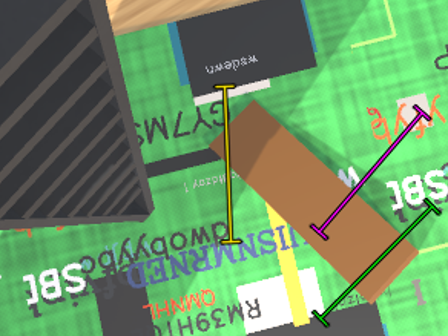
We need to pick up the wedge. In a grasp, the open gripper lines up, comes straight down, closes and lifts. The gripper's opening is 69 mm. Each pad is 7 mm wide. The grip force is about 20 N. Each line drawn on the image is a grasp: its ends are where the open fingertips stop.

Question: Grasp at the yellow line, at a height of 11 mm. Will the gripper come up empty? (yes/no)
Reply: yes
